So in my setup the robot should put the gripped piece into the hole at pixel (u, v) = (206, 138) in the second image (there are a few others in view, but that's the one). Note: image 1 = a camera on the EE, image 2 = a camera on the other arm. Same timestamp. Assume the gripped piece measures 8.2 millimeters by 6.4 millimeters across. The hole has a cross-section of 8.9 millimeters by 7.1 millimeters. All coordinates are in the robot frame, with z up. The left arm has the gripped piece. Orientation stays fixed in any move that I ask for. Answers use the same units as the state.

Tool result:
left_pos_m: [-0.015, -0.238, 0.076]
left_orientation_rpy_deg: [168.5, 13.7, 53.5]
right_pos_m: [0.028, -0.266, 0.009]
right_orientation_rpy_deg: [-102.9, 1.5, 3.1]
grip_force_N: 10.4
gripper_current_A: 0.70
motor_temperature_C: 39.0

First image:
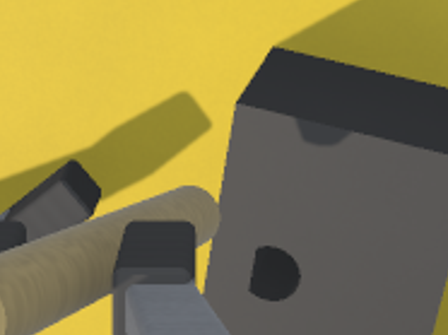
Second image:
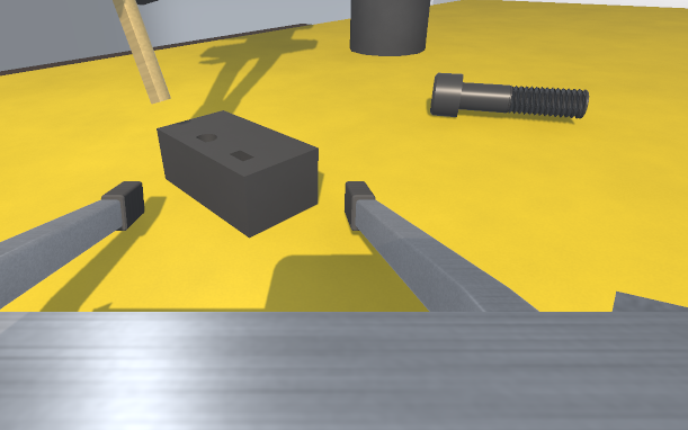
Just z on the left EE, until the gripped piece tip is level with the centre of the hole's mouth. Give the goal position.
[-0.015, -0.238, 0.062]

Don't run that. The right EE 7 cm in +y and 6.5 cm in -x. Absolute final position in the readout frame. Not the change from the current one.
[-0.037, -0.196, 0.009]
